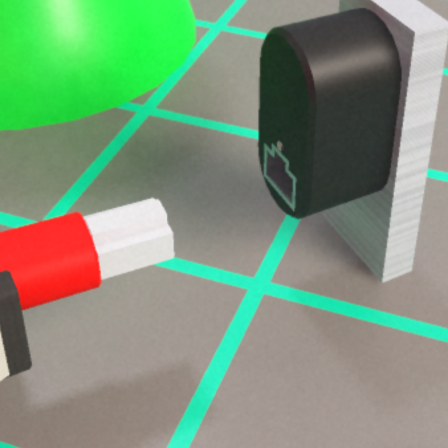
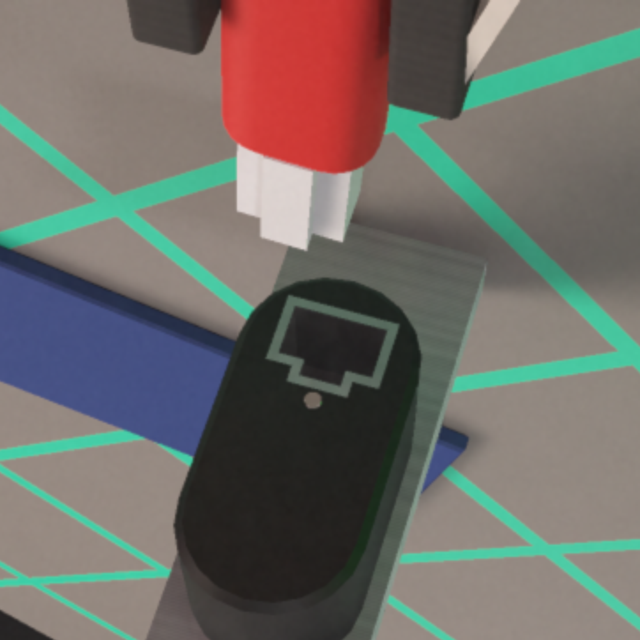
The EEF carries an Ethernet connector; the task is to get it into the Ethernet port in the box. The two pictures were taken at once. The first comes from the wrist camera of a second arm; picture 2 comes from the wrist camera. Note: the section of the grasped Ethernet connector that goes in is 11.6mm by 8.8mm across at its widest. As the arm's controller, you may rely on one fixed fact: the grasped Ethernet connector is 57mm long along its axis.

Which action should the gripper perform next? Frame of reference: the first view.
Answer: Tilt the Ethernet connector's back end 2 degrees toward the bottom of the picture and 3 degrees toward the viewer, pivoting on its tip. Shift the Ethernet connector 2.6 mm toward the top of the picture and 2.8 mm away from the viewer. Then guide it straight in.
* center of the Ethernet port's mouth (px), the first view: [279, 176]
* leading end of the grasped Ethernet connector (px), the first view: [164, 227]
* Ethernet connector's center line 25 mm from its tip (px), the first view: [37, 263]
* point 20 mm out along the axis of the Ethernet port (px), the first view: [195, 203]
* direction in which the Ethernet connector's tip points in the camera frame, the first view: [0.89, -0.21, 0.41]
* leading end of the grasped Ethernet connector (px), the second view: [298, 202]
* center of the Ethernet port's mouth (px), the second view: [333, 341]
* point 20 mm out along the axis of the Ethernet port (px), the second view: [333, 254]
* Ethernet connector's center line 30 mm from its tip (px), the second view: [312, 18]
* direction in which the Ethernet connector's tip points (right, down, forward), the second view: [-0.08, 0.37, 0.92]
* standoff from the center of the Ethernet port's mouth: 28.6 mm
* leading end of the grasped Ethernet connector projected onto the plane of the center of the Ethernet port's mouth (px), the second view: [303, 333]
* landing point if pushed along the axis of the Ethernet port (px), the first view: [287, 186]
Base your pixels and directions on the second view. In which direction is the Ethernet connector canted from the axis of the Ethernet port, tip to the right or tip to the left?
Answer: left
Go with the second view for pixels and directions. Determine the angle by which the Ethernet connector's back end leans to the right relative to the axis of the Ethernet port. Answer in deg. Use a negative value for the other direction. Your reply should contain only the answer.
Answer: 3
